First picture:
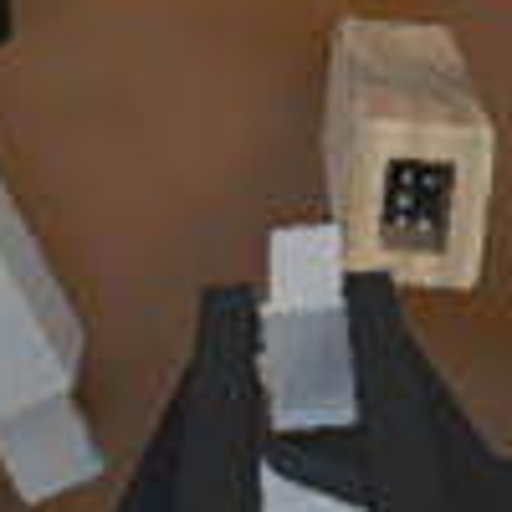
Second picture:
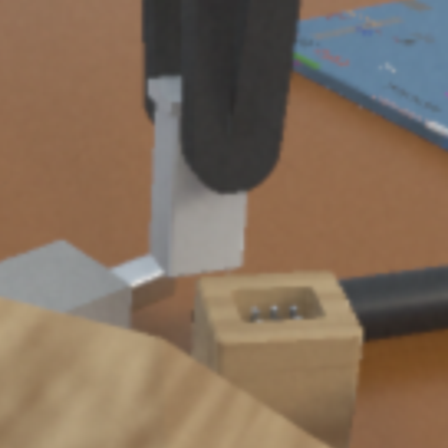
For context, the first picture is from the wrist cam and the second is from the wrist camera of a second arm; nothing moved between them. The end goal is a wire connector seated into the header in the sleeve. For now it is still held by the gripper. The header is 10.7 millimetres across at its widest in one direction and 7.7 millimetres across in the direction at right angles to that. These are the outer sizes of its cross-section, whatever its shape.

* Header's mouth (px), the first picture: (416, 206)
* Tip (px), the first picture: (308, 272)
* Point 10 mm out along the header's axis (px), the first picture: (425, 240)
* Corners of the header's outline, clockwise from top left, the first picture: (386, 156), (457, 162), (446, 255), (376, 250)
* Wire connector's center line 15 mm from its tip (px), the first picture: (309, 328)
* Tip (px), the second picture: (195, 260)
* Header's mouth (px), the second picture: (277, 303)
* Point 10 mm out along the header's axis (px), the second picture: (283, 232)
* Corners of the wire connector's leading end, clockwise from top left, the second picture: (147, 252), (221, 242), (243, 268), (167, 279)
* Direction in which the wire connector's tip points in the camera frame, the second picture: [-0.06, 0.93, 0.35]
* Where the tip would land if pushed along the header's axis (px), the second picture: (195, 262)
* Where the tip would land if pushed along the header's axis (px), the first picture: (308, 271)
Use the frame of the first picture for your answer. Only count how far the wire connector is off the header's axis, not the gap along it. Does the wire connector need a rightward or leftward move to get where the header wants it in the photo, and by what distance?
Rightward, 12.8 mm
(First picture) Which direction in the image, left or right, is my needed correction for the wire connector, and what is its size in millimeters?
Right, 12.8 mm
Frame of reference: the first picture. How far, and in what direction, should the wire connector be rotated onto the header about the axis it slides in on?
11 degrees clockwise
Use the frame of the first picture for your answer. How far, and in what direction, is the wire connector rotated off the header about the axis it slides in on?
11 degrees counterclockwise
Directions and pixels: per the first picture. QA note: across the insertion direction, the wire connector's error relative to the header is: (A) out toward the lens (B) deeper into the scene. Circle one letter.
B
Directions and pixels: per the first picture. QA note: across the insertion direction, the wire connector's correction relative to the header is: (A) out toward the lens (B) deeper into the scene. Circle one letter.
A
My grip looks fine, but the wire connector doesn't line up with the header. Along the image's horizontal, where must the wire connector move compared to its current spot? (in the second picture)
To the right of it.
